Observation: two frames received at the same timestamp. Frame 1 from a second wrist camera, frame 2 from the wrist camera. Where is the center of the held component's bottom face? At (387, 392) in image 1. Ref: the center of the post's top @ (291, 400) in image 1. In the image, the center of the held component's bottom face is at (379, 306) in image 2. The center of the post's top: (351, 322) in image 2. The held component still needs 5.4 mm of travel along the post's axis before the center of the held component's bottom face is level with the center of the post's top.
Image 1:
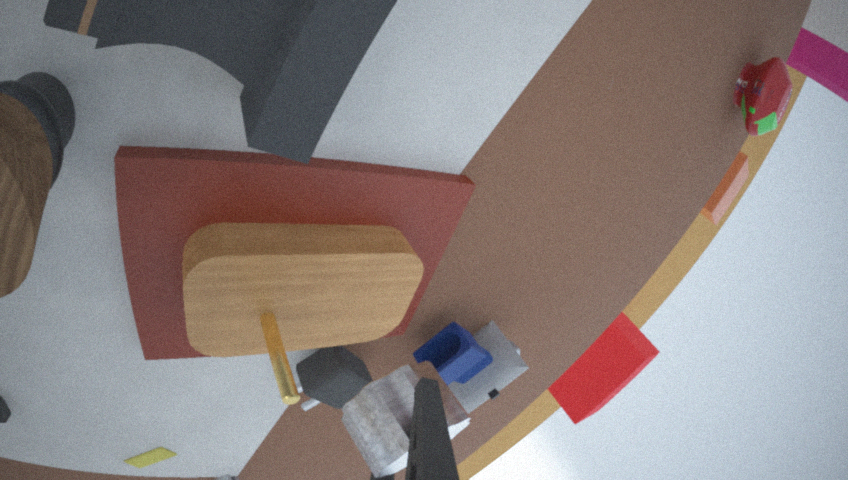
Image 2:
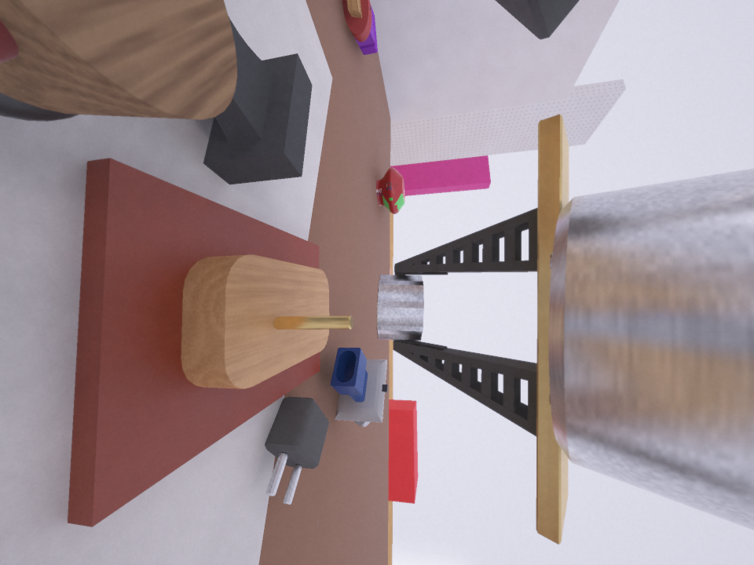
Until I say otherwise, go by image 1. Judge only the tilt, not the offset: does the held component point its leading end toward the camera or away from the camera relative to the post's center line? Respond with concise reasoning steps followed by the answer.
If it were straight, the held component would be seen about 66° from end-on
It's seen about 73° from end-on
Its back end leans 73 - 66 = 7° away from the camera, so its leading end points toward the camera
So: toward
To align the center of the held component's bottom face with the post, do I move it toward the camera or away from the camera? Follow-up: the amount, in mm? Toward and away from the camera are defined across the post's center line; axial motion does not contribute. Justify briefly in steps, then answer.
Image 1: leading end at (387, 392), post at (291, 400)
Image 2: leading end at (379, 306), post at (351, 322)
Let g be the gap along the axis, d the offset away from image 1's camera, and s the offset to the right in image 1
s ≈ 25.3 mm
In image 1 it looks 5.7 mm out along the axis: 0.89 g + 0.46 d - 0.06 s = 5.7
In image 2 it looks -7.2 mm across the axis (down is positive): 0.88 d - 0.47 s = -7.2
Solving: g = 5.4 mm, d = 5.3 mm
So: toward, 5.3 mm
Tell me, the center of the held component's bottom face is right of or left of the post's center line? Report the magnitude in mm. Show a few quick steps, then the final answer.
Leading end at (387, 392), post at (291, 400)
Gap along the axis ≈ 5.4 mm
Pushed straight on, it lands at (379, 377)
Its miss has a component of 90.5 px right
Scale that way ≈ 3.58 px/mm
Offset = 90.5 / 3.58 = 25.3 mm
So: right, 25.3 mm
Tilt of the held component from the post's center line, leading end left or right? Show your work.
Leading end at (387, 392)
10 mm back along its center line: (406, 421)
If it were straight, that would be at (402, 422)
The difference has a component of 3.7 px right
At about 3.68 px/mm, that's 3.7 / 3.68 = 1.0 mm
Its back end leans asin(1.0 / 10) = 6° that way, so its leading end points left
So: left
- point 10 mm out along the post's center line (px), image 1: (302, 433)
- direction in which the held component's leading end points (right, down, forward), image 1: [-0.54, -0.65, 0.54]
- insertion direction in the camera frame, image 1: [-0.46, -0.61, 0.65]
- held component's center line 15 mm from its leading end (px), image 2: (411, 307)
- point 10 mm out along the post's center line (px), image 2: (377, 322)
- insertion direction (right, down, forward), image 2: [-0.98, 0.04, 0.17]
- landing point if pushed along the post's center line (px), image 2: (367, 306)
